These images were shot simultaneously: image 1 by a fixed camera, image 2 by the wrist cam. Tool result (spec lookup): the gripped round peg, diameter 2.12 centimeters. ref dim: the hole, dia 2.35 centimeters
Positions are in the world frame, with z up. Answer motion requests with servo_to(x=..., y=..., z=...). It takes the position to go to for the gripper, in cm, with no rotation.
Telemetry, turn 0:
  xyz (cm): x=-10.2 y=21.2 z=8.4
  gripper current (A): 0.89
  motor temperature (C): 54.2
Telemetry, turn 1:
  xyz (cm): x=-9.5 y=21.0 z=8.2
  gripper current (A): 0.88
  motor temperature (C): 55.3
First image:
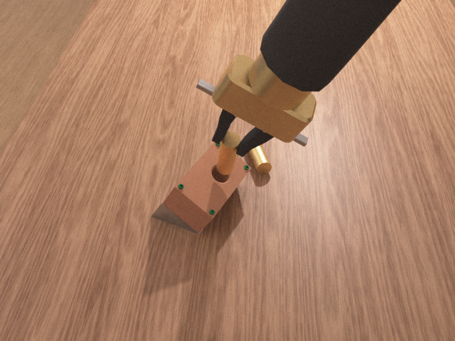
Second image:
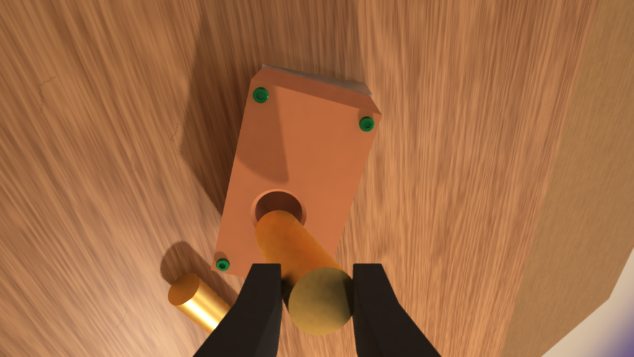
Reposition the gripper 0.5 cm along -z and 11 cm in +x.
servo_to(x=1.5, y=21.0, z=7.7)

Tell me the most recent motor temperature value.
55.3 C
